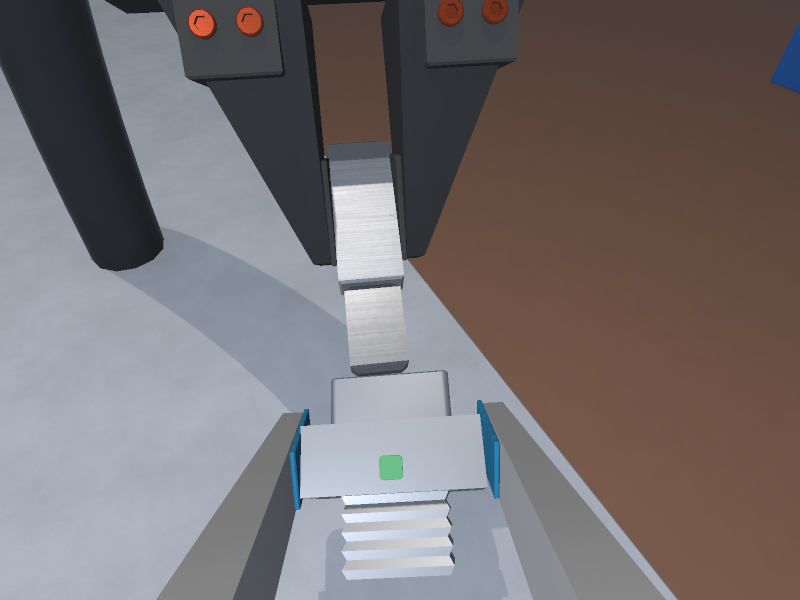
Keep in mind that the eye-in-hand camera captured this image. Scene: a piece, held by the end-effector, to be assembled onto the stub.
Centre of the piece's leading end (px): (392, 382)
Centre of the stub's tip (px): (380, 373)
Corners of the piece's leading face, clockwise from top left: (329, 378), (447, 369), (448, 386), (346, 394)
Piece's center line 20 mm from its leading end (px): (397, 484)
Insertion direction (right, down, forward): [-0.11, -0.93, 0.35]
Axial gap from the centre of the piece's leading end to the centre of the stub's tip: 0.0032 m
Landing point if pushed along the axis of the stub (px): (391, 367)

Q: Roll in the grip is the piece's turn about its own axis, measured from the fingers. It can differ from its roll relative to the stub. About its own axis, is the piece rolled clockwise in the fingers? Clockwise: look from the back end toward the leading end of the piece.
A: No

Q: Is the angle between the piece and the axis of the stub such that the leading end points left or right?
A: Right

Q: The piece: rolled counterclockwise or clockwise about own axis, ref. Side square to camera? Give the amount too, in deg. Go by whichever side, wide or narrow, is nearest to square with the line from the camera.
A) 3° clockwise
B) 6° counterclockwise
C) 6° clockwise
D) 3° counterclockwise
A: B

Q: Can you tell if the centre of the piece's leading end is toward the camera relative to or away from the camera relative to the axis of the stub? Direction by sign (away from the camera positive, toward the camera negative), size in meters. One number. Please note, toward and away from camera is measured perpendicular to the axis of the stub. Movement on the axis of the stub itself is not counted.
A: -0.0040

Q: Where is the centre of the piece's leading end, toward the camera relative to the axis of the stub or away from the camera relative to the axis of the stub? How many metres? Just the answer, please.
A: Toward, 0.0040 m

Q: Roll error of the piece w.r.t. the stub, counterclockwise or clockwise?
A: Counterclockwise

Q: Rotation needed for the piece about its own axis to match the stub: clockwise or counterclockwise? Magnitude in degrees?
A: Clockwise, 8°
